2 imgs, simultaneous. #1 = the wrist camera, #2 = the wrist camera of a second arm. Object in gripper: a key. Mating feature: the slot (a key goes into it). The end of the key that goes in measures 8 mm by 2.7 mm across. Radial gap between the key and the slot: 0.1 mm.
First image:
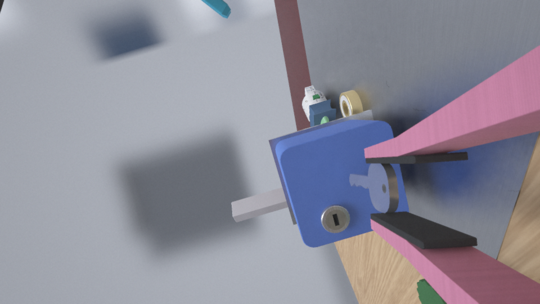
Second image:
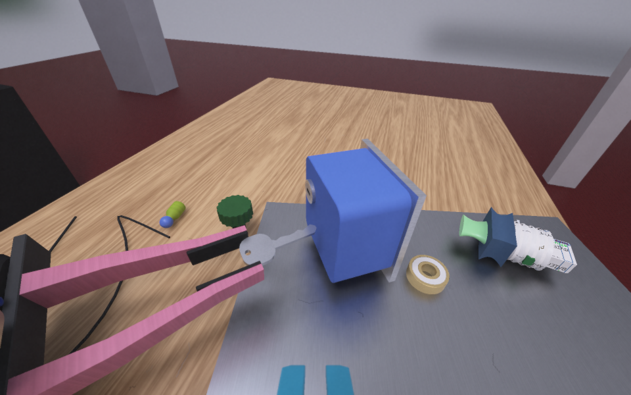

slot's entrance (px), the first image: [336, 219]
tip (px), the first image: [351, 179]
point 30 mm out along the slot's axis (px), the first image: [352, 243]
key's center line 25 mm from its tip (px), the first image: [365, 183]
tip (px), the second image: [315, 227]
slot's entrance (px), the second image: [308, 191]
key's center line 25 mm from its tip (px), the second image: [284, 239]
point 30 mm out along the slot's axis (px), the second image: [269, 198]
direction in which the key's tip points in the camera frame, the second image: [0.87, -0.29, 0.40]
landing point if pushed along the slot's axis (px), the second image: [317, 227]
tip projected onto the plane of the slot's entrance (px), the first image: [350, 179]
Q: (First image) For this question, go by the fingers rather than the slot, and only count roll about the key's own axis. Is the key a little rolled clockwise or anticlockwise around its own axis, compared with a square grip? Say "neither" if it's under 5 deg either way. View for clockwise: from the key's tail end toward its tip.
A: neither
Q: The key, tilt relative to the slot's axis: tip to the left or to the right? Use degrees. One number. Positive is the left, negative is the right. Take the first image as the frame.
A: -4
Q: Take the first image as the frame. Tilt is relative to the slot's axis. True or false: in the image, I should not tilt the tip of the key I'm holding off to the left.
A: False
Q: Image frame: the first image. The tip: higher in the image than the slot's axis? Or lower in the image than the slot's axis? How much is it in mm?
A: 27 mm higher
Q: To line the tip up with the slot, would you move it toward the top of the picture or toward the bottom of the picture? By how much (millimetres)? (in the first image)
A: 27 mm down
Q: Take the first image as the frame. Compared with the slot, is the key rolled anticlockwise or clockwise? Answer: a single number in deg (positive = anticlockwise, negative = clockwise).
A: -12
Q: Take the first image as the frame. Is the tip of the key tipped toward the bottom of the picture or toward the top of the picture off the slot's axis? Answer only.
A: down
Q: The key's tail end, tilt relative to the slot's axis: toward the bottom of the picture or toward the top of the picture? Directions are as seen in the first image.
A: up
